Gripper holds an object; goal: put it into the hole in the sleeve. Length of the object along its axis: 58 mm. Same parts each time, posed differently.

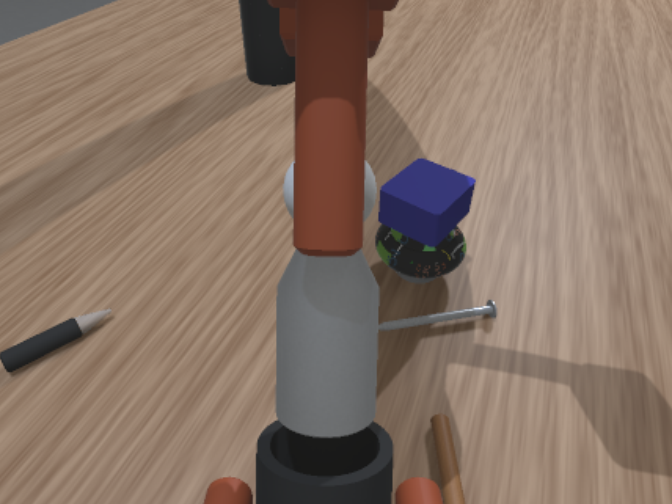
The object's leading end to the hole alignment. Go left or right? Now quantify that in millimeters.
0 mm

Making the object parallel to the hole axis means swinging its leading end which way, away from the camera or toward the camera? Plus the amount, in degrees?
0°

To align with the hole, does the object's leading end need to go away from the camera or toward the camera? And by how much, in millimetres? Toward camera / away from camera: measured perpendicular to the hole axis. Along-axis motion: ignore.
0 mm

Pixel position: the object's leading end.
(325, 412)

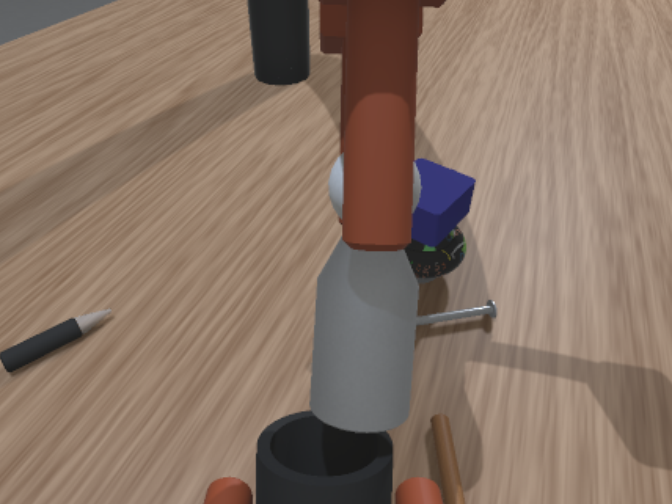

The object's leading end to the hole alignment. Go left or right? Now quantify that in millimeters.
7 mm left

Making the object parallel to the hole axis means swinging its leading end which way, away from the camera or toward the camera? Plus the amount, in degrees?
1° away

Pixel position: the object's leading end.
(358, 408)

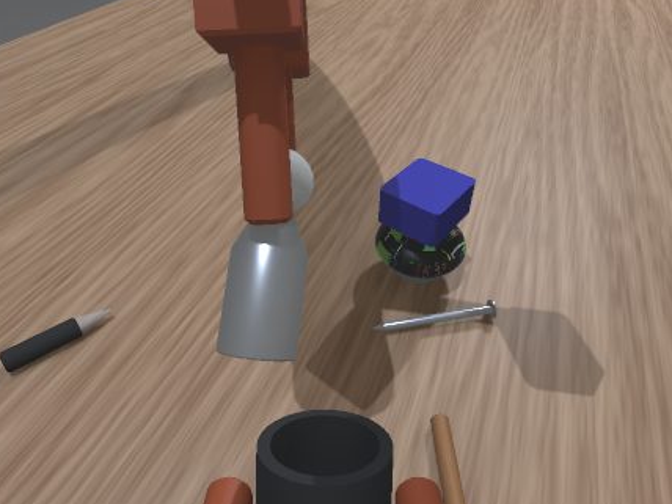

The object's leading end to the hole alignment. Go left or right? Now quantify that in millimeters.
17 mm right

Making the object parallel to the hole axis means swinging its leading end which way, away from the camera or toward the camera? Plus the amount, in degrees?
15° away

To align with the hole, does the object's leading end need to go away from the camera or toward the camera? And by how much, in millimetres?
28 mm toward

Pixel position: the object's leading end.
(256, 355)

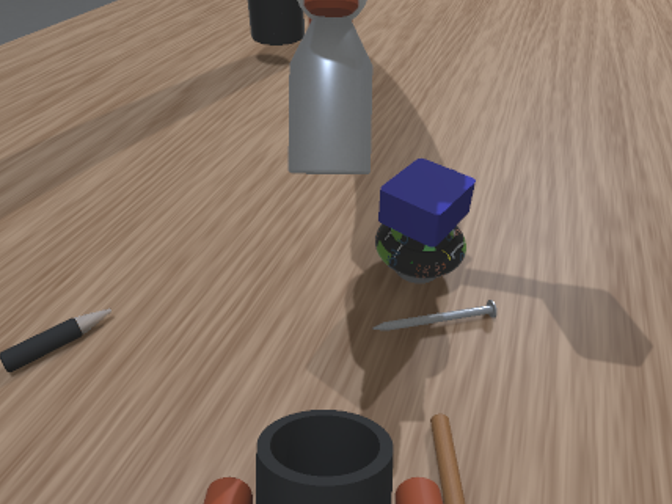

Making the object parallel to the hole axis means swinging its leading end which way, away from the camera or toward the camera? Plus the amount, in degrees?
3° away

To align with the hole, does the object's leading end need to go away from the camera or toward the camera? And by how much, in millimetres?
28 mm toward

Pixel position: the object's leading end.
(329, 173)

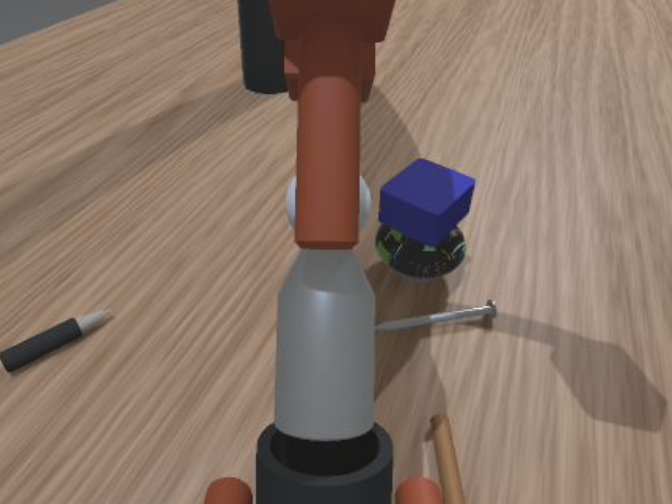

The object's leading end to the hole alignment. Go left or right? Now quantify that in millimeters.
0 mm

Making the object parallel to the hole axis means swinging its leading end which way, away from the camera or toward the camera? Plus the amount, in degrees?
11° away

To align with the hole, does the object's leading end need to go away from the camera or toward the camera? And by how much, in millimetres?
0 mm

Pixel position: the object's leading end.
(323, 423)

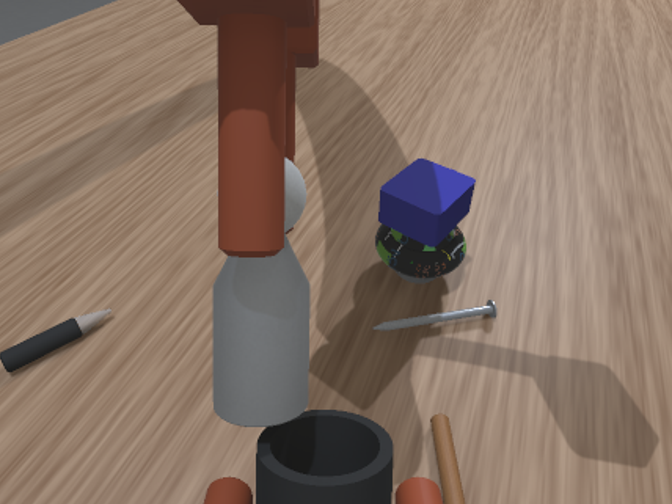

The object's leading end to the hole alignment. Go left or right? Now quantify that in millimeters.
14 mm right

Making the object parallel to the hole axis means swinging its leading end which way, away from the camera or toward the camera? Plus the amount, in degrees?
0°

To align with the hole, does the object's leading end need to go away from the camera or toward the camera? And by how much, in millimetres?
7 mm toward

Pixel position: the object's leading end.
(261, 404)

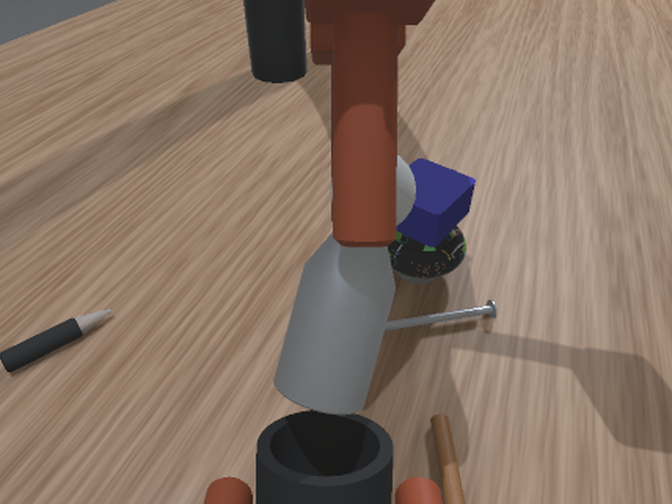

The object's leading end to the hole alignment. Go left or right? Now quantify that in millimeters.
2 mm right

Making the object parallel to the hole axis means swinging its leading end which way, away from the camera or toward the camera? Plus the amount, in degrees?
4° away

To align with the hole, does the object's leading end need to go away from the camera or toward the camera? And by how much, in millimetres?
7 mm toward

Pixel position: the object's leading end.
(318, 392)

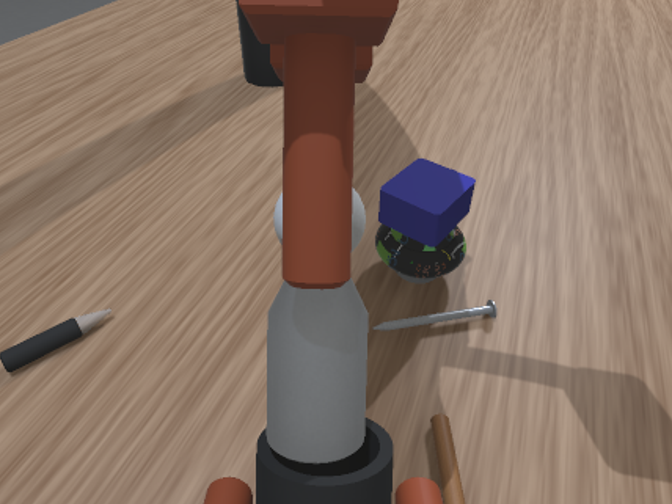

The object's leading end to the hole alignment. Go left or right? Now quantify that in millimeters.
2 mm right

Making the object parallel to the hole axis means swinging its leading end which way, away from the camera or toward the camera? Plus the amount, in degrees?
0°

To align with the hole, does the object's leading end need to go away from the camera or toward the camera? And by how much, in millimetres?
1 mm toward

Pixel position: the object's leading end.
(315, 435)
